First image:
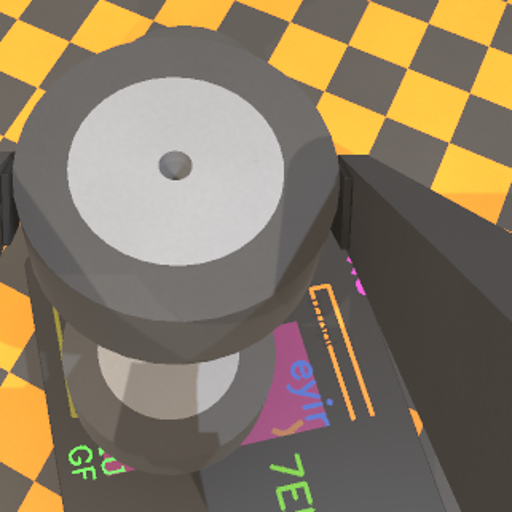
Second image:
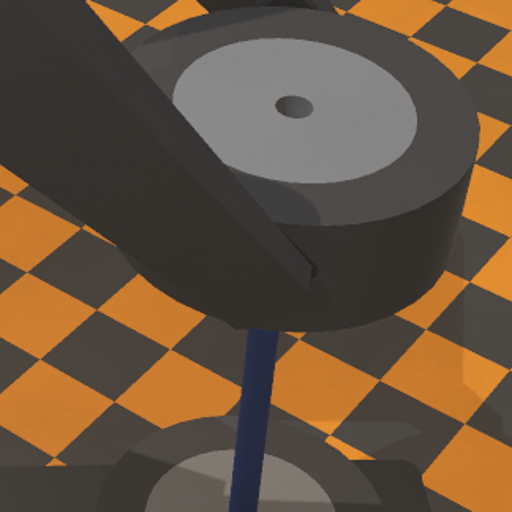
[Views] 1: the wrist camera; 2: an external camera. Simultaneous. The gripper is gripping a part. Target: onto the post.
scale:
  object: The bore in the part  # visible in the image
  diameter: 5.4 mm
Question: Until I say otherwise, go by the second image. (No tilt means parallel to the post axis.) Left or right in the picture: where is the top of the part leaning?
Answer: Right
